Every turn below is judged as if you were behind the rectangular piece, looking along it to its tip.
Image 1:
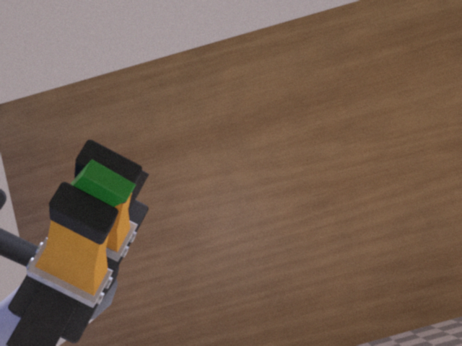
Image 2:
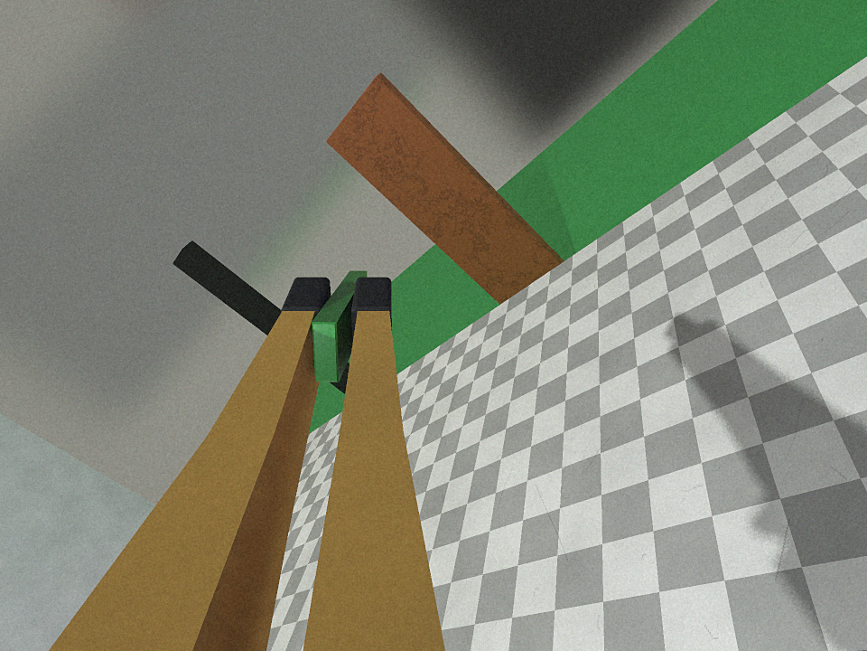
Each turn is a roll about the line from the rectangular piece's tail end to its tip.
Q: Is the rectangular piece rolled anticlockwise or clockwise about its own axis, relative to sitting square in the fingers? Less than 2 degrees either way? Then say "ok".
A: ok
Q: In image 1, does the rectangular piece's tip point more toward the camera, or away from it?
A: toward
